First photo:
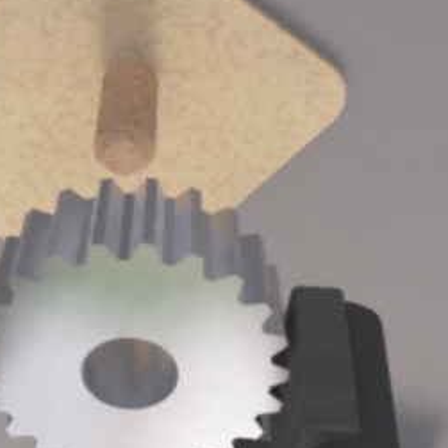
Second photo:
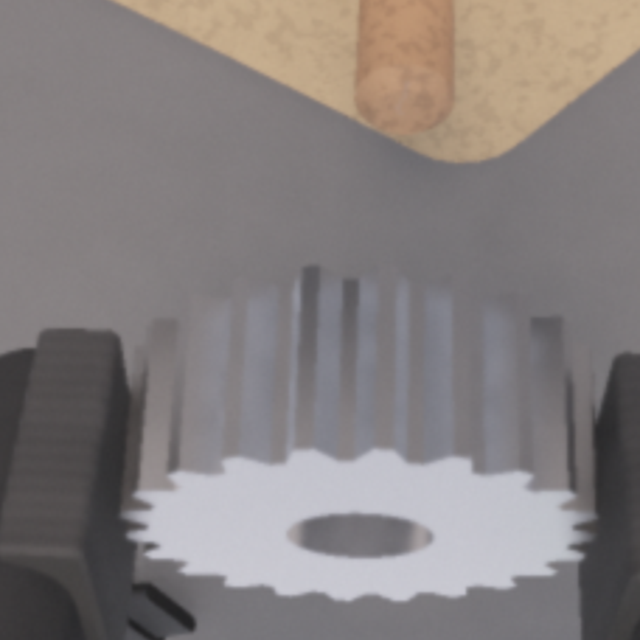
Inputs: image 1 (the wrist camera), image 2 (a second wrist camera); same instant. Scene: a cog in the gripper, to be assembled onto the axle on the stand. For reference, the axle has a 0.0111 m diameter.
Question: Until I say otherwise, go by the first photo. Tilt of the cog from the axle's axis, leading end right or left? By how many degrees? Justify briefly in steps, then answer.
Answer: Leading end at (135, 302)
10 mm back along its center line: (131, 345)
If it were straight, that would be at (132, 353)
The difference has a component of 1.1 px left
At about 7.03 px/mm, that's 1.1 / 7.03 = 0.2 mm
Its back end leans asin(0.2 / 10) = 1° that way, so its leading end points right
Answer: Right, 1 degree
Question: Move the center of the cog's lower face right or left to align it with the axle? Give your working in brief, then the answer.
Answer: Leading end at (135, 302), axle at (124, 157)
Gap along the axis ≈ 34.8 mm
Pushed straight on, it lands at (142, 159)
Its miss has a component of 18.8 px right
Scale that way ≈ 5.67 px/mm
Offset = 18.8 / 5.67 = 3.3 mm
Answer: Left
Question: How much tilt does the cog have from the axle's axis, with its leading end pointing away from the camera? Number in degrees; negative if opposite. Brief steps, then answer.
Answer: If it were straight, the cog would be seen about 47° from end-on
It's seen about 38° from end-on
Its back end leans 47 - 38 = 9° closer to the camera, so its leading end points farther from the camera
Answer: +9
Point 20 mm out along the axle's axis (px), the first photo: (118, 233)
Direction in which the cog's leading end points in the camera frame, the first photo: [0.03, -0.69, 0.72]
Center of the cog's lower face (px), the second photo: (363, 374)
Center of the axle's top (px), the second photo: (404, 112)
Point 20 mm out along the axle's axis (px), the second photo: (401, 255)
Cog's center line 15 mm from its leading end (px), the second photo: (360, 524)
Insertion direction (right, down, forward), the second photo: [0.02, -0.89, 0.46]
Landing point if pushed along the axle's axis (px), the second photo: (374, 109)
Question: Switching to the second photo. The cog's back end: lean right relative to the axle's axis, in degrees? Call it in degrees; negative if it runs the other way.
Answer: +1
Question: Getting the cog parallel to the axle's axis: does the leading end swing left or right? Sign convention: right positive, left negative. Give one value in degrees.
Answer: +1
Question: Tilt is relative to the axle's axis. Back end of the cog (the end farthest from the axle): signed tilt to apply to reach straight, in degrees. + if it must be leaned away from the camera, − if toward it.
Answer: -9°
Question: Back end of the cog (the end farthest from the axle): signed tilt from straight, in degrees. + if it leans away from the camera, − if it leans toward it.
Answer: 9°
